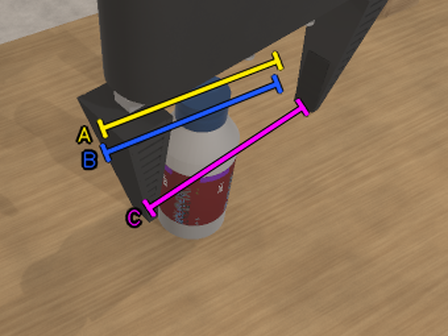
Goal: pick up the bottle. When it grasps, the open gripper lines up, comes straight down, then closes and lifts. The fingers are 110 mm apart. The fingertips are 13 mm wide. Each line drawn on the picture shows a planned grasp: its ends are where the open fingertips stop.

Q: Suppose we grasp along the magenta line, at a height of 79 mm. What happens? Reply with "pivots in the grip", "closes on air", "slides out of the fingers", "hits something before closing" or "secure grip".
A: closes on air
